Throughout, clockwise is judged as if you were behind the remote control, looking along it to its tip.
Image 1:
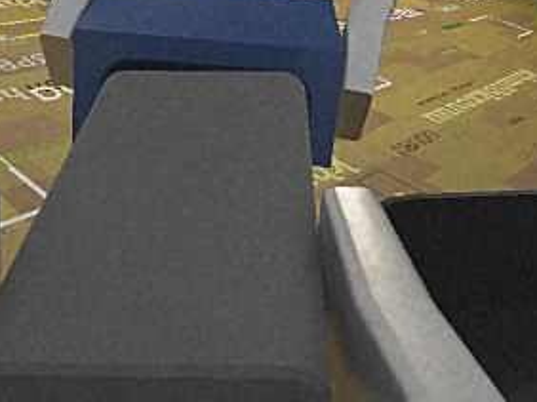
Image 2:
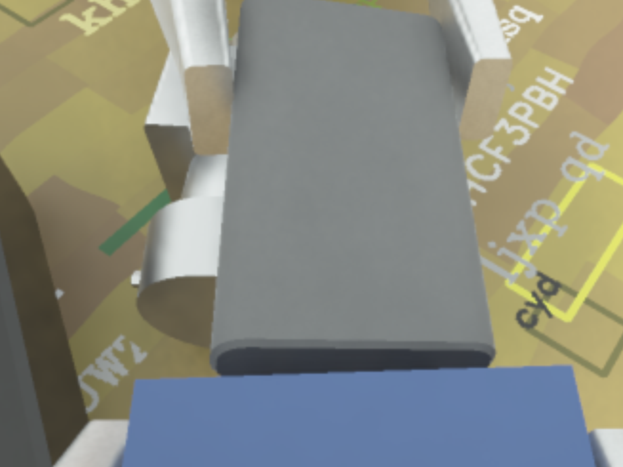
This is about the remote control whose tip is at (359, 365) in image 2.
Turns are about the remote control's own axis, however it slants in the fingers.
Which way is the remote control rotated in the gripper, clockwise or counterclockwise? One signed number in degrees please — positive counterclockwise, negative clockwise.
4.7
